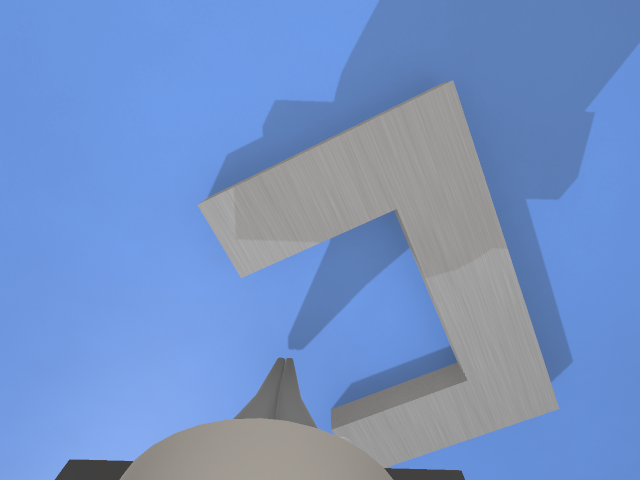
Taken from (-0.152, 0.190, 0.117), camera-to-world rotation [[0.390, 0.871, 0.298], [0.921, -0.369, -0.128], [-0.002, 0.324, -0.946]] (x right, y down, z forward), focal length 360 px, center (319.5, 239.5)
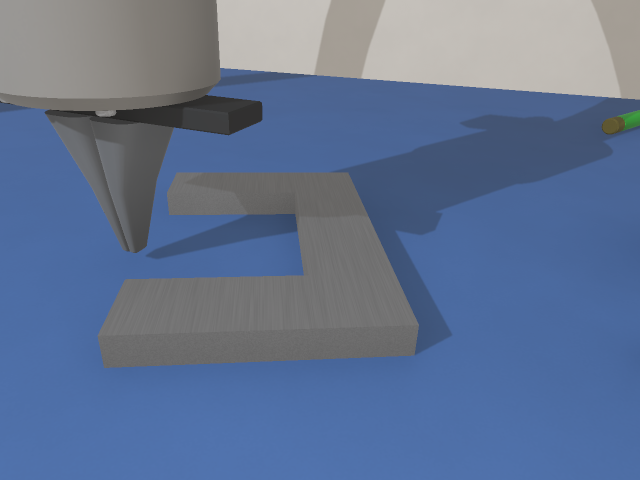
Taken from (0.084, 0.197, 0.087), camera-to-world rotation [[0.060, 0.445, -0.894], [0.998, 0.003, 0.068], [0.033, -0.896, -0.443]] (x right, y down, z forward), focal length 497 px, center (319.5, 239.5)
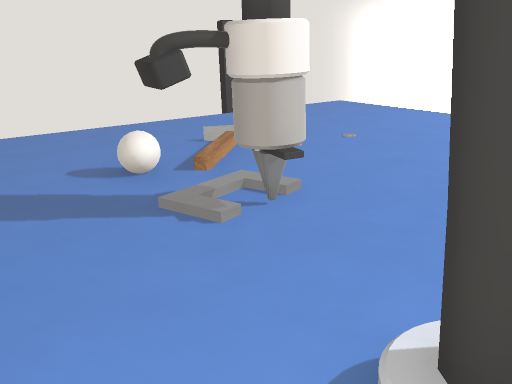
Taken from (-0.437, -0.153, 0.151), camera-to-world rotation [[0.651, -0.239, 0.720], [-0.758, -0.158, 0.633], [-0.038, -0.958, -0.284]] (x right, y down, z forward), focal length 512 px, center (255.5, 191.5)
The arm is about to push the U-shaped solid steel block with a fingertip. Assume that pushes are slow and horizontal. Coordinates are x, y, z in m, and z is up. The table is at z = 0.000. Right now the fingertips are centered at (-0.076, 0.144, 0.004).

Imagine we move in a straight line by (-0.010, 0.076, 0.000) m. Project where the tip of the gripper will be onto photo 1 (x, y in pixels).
(474, 268)

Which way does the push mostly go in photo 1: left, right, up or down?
right

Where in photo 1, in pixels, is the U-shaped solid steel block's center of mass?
(416, 300)

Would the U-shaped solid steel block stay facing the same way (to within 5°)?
Yes.

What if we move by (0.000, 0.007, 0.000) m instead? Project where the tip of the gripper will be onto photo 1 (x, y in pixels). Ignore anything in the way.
(303, 357)

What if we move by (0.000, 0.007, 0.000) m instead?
(301, 357)
